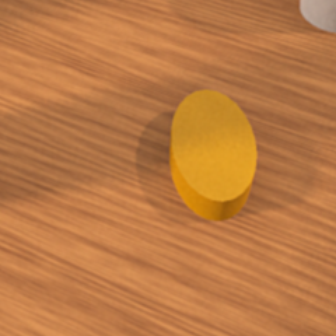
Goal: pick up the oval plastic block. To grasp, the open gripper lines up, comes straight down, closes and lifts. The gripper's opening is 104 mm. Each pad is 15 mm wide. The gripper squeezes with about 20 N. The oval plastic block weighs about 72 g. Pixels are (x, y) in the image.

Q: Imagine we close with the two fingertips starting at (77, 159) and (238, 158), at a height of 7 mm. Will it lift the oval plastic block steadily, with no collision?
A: No.
